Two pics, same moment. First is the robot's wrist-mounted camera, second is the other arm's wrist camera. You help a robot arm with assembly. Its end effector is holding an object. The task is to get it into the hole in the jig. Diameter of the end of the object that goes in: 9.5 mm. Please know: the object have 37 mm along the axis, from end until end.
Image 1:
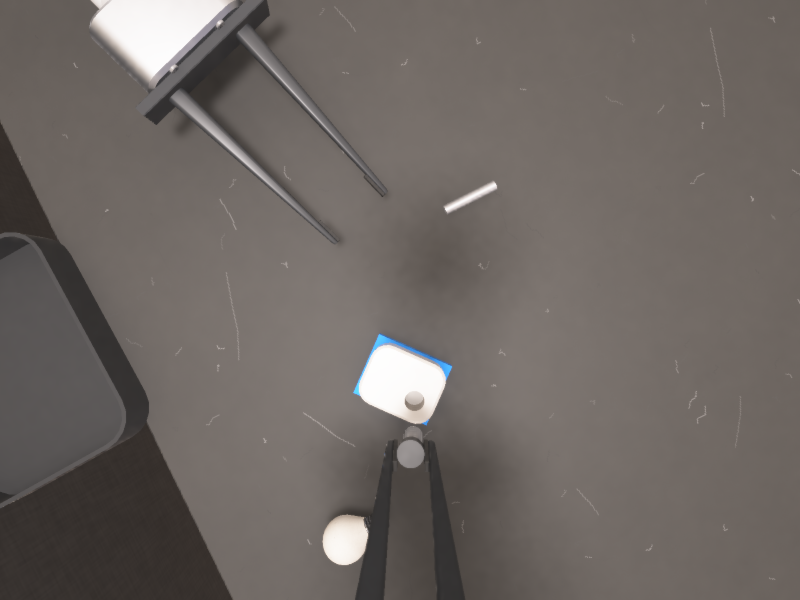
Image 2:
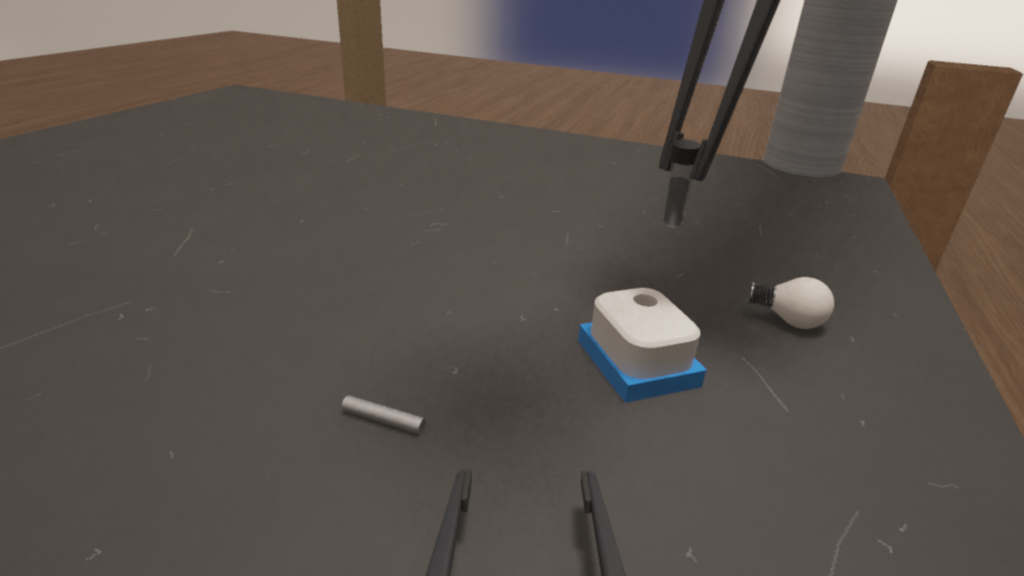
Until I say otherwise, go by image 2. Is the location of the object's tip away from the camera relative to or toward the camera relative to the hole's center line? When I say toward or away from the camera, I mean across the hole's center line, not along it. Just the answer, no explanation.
Away
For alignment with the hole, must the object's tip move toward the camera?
Yes
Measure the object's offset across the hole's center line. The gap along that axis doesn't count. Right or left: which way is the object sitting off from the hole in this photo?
right
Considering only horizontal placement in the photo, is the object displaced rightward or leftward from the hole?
It's displaced rightward.
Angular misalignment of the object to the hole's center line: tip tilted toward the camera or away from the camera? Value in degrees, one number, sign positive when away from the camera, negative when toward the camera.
+5
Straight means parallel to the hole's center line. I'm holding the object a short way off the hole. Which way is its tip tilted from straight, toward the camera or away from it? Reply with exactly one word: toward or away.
away
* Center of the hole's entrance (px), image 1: (414, 400)
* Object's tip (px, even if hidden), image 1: (413, 435)
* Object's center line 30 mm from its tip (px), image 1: (411, 450)
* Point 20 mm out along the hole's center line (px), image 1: (414, 408)
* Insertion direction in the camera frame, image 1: [0.03, 0.01, 1.00]
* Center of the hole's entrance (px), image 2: (645, 300)
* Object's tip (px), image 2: (672, 223)
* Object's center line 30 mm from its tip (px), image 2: (683, 159)
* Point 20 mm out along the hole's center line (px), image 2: (652, 262)
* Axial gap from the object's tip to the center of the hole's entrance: 37.0 mm
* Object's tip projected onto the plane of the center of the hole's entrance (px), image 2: (658, 294)
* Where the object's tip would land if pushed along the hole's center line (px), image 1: (413, 417)
